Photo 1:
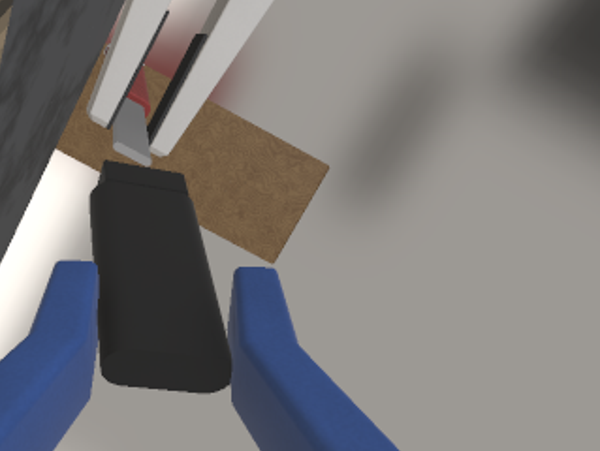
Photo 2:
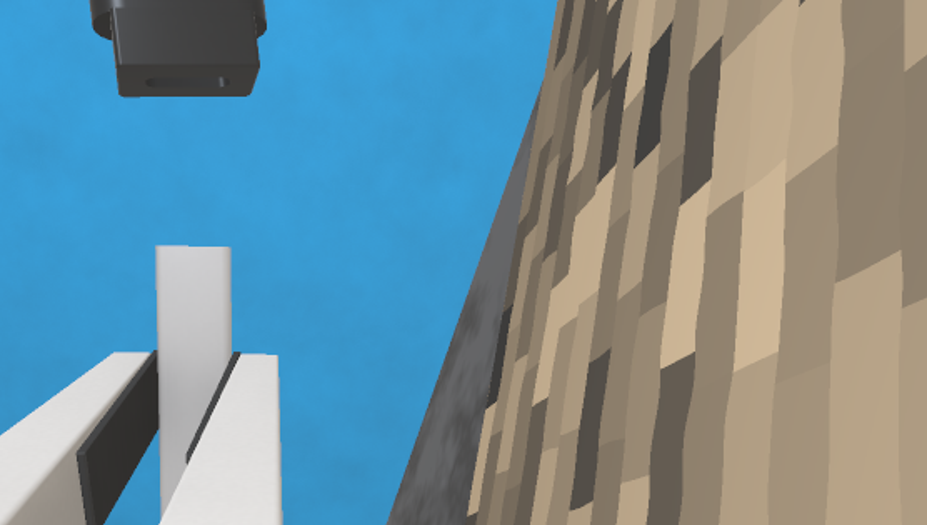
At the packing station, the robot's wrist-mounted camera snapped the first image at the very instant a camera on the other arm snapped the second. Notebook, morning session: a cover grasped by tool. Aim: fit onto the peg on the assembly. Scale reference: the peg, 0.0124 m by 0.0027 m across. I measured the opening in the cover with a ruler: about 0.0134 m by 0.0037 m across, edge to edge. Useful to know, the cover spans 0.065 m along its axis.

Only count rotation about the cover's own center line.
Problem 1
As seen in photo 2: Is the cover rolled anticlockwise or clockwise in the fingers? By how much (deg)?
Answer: 14 degrees anticlockwise

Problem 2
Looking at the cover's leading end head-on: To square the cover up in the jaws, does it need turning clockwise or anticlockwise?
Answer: clockwise
